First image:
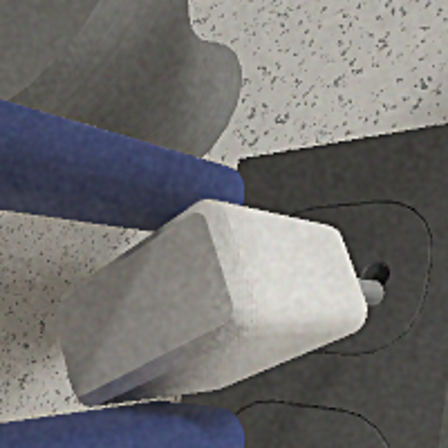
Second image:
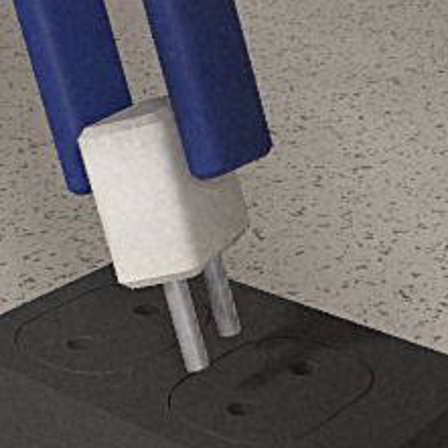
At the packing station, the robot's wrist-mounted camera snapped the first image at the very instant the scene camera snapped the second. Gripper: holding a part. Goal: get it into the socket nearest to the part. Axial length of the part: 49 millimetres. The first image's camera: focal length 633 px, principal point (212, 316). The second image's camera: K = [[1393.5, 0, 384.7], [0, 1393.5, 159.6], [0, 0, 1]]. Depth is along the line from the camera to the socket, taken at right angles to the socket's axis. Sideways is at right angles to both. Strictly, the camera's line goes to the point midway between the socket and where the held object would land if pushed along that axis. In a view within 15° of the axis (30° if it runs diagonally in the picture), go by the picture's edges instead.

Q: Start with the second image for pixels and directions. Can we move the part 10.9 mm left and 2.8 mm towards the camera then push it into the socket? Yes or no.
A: No. That move goes the wrong way. Swing the part's tail end 14° right and 13° towards the camera, pivoting on its tip. Twist it 23° clockwise, as seen from its tail end. Shift the part 10.9 mm right and 2.8 mm towards the camera. Then push it straight in.
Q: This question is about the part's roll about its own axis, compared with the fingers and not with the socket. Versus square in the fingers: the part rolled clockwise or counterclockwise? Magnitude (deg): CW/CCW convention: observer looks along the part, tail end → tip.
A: 22° counterclockwise
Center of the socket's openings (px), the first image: (331, 276)
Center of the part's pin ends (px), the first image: (328, 313)
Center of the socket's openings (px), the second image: (273, 387)
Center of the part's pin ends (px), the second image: (215, 351)
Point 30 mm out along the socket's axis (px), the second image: (272, 245)
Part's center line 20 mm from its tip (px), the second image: (188, 253)
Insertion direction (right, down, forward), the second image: [-0.03, 0.94, 0.35]
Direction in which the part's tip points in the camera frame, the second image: [0.24, 0.96, 0.16]
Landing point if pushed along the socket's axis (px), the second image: (216, 381)
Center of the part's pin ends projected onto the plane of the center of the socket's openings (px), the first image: (344, 324)
